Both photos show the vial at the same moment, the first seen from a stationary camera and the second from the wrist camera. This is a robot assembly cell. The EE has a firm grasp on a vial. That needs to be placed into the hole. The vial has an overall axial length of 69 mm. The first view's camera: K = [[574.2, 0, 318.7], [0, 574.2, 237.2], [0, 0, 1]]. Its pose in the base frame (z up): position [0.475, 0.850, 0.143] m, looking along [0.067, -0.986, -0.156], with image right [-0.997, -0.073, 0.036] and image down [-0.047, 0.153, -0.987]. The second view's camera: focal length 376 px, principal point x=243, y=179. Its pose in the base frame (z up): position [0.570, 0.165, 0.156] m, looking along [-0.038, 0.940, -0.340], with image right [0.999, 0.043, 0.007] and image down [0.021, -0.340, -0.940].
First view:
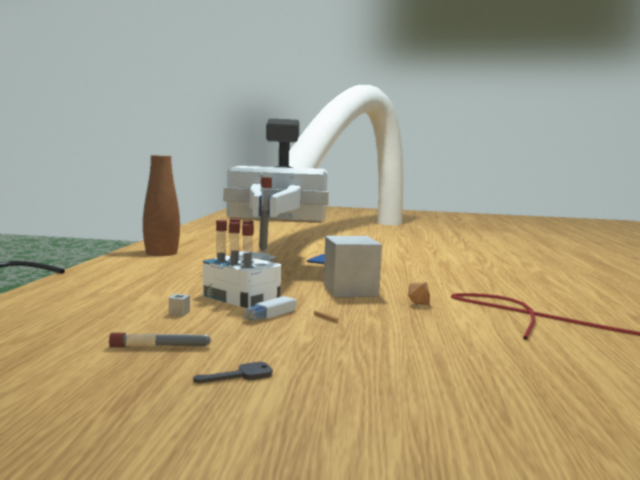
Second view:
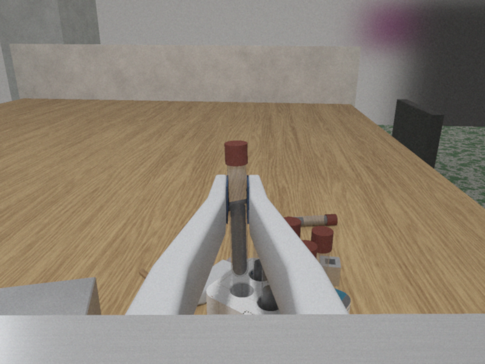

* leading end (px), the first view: x=262, y=251
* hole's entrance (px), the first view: x=260, y=264
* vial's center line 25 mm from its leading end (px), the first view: x=264, y=225
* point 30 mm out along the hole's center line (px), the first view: x=261, y=232
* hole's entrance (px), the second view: x=242, y=289
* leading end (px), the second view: x=239, y=275
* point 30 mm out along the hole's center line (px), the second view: x=242, y=239
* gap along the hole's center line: 11 mm
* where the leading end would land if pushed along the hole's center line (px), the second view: x=239, y=294
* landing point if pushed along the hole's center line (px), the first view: x=262, y=263

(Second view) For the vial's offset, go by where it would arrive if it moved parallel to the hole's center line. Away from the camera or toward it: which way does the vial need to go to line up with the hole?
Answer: away

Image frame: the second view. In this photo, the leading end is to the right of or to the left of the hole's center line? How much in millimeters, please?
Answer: 1 mm left

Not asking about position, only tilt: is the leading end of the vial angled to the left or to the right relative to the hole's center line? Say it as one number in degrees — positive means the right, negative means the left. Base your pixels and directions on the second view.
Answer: 1.7

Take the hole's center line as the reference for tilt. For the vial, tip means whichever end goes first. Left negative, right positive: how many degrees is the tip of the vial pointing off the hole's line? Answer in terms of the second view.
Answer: 1.7°
